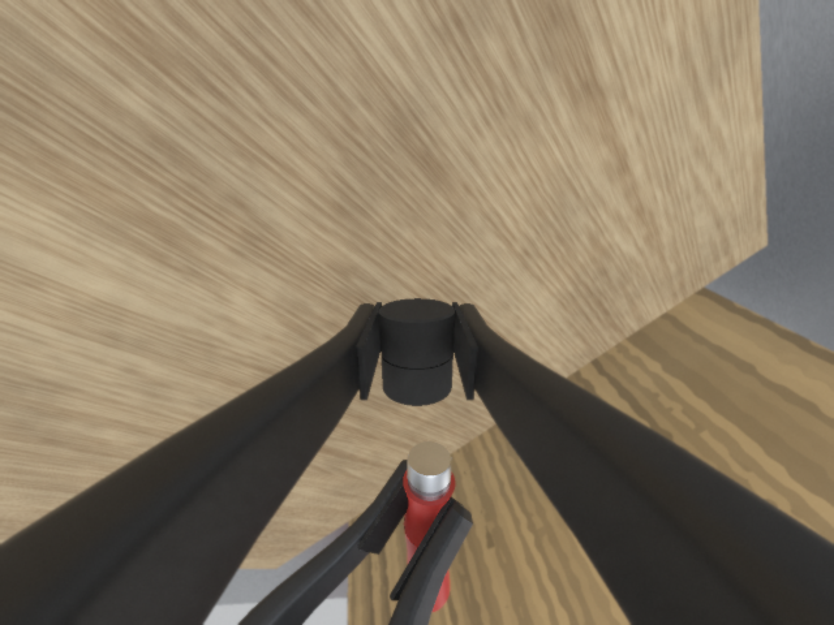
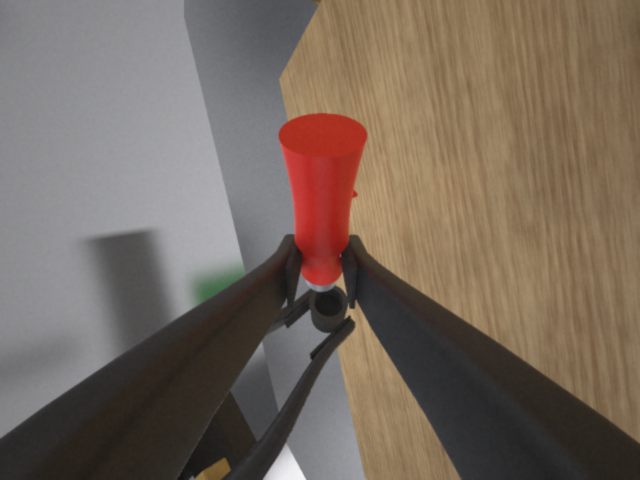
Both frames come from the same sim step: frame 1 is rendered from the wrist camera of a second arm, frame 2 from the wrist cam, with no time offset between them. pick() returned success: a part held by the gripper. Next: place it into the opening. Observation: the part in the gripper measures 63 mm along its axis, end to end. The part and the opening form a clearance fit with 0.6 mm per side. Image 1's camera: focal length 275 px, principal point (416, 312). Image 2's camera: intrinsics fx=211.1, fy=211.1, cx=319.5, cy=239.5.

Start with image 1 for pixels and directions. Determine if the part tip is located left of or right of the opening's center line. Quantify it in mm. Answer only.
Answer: 4 mm right

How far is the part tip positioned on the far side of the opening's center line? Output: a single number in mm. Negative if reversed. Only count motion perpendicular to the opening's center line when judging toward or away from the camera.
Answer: -2

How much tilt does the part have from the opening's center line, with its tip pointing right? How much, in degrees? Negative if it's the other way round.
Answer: 0
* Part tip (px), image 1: (429, 457)
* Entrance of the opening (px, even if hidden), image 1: (417, 384)
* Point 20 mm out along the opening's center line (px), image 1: (417, 438)
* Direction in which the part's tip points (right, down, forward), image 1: [0.00, -0.95, -0.31]
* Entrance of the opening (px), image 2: (328, 301)
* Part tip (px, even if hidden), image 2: (321, 276)
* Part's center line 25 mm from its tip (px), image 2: (321, 243)
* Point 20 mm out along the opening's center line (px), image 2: (329, 286)
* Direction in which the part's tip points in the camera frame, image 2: [0.00, 0.60, 0.80]
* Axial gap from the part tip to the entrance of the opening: 26 mm
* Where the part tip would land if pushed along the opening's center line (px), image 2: (321, 299)
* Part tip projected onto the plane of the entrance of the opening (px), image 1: (430, 387)

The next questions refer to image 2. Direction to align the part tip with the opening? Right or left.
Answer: Right

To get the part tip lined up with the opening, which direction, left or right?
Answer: Right

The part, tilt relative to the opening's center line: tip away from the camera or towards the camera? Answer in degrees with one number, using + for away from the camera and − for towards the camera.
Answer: 0

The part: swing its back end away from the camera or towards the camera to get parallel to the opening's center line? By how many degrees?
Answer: 0 degrees
